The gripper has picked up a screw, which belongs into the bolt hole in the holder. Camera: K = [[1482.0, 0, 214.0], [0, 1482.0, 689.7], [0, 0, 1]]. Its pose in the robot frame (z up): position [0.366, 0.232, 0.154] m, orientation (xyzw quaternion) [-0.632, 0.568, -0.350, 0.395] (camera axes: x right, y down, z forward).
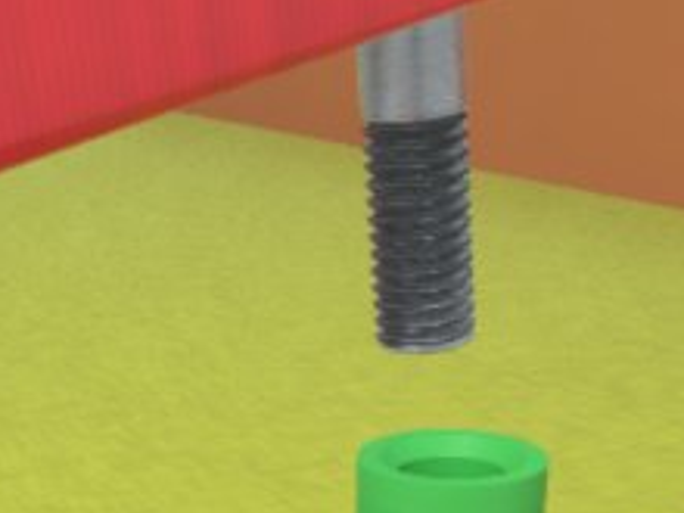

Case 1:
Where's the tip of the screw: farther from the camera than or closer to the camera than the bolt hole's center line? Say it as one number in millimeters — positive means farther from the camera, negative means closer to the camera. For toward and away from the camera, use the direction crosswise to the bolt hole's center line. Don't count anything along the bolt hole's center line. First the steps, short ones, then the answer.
Tip at (425, 339), bolt hole at (452, 455)
Gap along the axis ≈ 5.8 mm
Pushed straight in, it lands at (421, 435)
Its miss has a component of 19.3 px farther from the camera
Scale that way ≈ 4.98 px/mm
Offset = 19.3 / 4.98 = 3.9 mm
Answer: +3.9
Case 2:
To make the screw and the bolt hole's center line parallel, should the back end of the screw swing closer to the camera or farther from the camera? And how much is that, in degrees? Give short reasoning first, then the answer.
If it were straight, the screw would be seen about 77° from end-on
It's seen about 72° from end-on
Its back end leans 77 - 72 = 5° closer to the camera, so its tip points farther from the camera
Answer: Farther, 5°
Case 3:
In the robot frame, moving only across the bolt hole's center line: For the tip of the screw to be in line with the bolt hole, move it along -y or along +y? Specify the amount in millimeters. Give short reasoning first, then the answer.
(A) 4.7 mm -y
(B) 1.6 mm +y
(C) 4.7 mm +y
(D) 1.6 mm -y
Move right ≈ 1.8 mm, along [-0.04, -1.00, 0.01]
Move farther from the camera ≈ -3.9 mm, along [1.00, -0.04, 0.00]
y: 1.8 × -1.0 + -3.9 × -0.04 = -1.6 mm
Answer: D
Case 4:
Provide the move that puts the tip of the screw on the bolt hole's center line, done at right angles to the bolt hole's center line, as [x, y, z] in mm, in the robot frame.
[-3.9, -1.7, 0.0]
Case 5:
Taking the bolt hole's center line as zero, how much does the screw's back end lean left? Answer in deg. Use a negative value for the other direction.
+5
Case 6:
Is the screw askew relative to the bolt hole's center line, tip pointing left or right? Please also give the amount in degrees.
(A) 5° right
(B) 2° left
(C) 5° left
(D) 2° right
A
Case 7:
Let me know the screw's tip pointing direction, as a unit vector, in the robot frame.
[0.09, -0.11, -0.99]
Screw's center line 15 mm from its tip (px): (412, 66)
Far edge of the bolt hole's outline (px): (452, 439)
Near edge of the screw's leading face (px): (424, 355)
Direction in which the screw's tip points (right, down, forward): [0.12, 0.85, 0.51]
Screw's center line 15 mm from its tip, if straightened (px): (437, 61)
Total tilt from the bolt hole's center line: 7°
